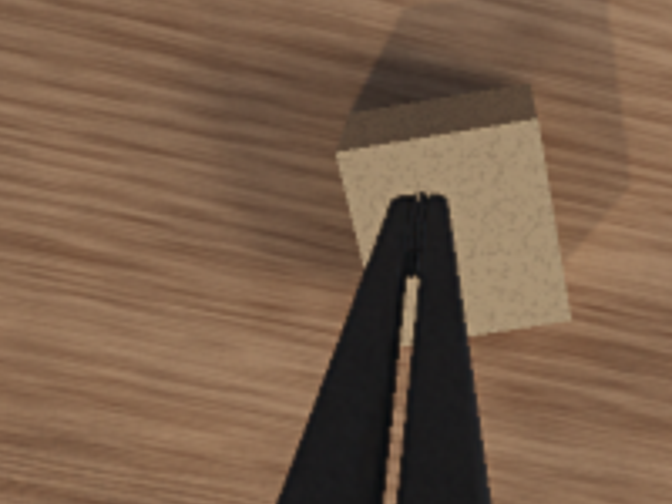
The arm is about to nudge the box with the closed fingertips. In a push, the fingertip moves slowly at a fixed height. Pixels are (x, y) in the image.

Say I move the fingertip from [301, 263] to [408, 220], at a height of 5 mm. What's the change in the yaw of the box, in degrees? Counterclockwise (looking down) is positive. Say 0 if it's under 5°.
0
